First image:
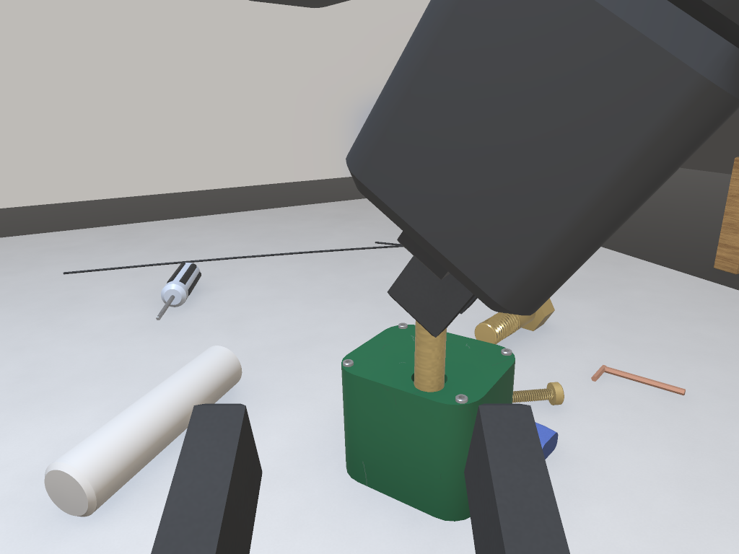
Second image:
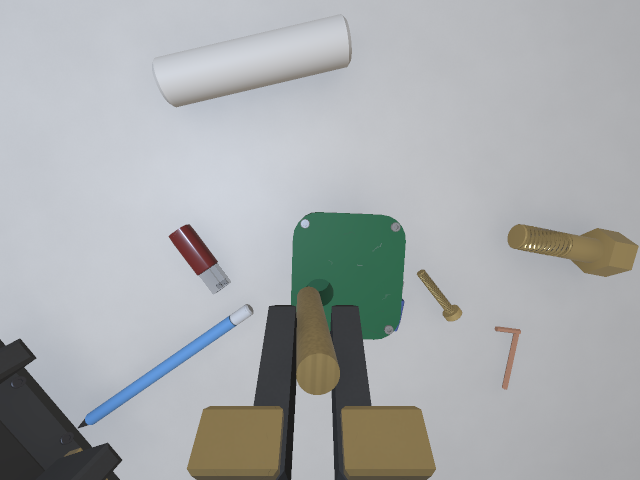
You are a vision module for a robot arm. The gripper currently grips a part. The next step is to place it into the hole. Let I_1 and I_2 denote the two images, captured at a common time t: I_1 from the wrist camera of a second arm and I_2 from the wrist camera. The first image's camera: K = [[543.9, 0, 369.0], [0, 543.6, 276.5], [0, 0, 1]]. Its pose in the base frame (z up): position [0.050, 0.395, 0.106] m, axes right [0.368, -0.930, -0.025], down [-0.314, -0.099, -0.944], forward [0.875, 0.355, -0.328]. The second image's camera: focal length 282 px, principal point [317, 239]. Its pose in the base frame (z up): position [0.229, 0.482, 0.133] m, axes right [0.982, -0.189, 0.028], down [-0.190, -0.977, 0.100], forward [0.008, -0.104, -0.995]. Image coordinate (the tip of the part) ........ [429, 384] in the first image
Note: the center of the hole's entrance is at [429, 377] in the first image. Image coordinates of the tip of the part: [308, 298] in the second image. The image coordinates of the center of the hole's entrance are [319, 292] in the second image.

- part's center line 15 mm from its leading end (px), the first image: [430, 347]
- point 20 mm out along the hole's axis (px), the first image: [430, 329]
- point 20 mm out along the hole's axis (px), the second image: [320, 307]
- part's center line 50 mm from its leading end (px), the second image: [315, 349]
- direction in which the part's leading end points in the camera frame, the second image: [-0.07, -0.10, 0.99]
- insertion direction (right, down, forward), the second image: [-0.03, -0.10, 0.99]
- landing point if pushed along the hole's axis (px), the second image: [308, 297]
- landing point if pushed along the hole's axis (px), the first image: [429, 385]

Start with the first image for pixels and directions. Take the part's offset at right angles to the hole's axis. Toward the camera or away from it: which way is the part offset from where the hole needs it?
Toward

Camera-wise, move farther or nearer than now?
Farther

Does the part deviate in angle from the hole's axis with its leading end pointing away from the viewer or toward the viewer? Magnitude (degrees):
toward, 2.2 degrees

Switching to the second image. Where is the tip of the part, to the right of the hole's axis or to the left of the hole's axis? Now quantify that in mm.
left, 5.2 mm

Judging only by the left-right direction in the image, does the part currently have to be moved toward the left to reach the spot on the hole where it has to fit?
No
